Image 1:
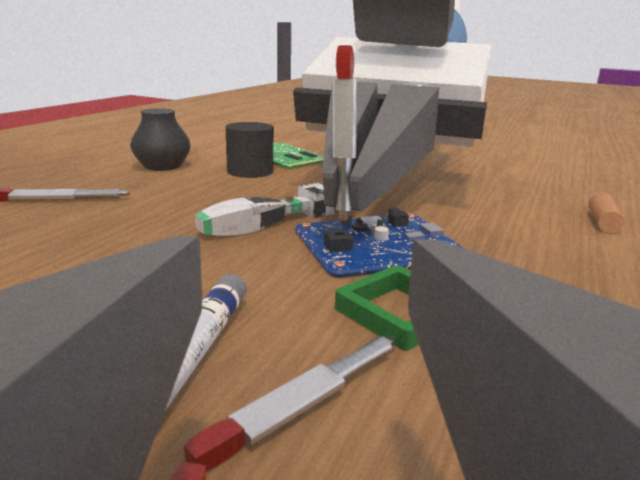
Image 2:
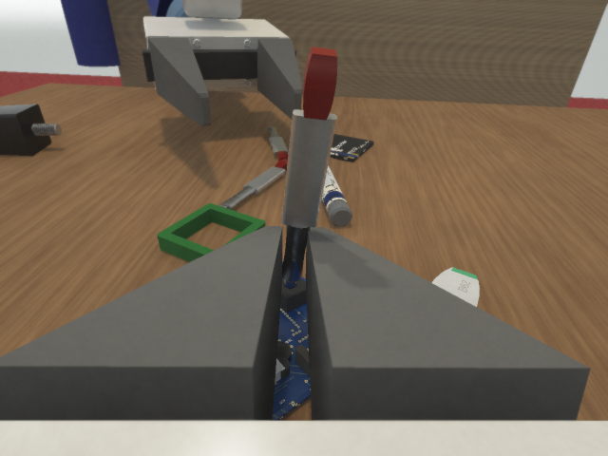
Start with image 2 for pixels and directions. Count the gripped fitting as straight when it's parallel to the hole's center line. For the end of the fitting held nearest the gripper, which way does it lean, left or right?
right
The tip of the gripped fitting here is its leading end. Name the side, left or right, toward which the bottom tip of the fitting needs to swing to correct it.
right
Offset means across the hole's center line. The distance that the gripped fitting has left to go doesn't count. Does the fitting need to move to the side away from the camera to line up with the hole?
Yes
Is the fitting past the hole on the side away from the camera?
No
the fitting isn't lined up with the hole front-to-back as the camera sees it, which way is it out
forward, toward the camera
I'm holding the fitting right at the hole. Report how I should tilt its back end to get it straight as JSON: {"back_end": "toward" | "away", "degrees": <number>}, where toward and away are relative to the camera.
{"back_end": "away", "degrees": 9}
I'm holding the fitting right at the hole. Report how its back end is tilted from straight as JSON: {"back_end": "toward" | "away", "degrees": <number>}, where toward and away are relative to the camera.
{"back_end": "toward", "degrees": 9}
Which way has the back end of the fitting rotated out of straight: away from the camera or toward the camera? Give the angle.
Toward the camera, 9°
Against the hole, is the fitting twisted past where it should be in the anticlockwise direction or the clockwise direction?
clockwise
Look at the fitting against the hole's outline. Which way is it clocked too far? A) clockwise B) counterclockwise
A
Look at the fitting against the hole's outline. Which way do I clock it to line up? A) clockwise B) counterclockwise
B
